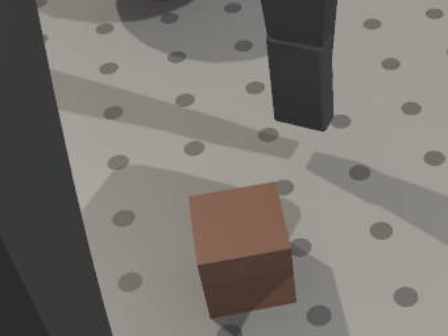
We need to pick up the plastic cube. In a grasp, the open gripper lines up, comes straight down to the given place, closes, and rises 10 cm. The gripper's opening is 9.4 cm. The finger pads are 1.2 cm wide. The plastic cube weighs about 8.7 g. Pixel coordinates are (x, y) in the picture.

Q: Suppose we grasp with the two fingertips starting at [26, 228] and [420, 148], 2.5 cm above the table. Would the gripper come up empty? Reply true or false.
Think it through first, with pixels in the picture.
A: Way in: clear.
Between the pads: nothing. They close 0.3 cm short of it.
Answer: true
